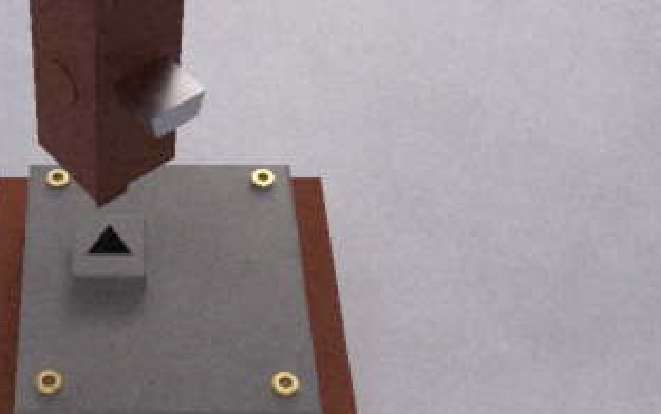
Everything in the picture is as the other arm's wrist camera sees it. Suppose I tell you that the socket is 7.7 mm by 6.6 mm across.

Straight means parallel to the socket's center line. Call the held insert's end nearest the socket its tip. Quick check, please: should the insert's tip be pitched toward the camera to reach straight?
Yes

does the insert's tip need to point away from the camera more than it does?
no

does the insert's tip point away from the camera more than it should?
yes

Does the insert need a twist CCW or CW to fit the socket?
It needs a 37.0° twist CW.

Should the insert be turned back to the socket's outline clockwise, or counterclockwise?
clockwise

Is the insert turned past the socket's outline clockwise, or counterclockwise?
counterclockwise

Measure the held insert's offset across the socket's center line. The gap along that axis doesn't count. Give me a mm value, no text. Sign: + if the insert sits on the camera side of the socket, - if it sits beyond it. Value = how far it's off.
4

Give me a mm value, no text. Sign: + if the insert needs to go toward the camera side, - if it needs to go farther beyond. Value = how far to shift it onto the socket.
-4

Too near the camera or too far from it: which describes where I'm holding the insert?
Too near the camera.
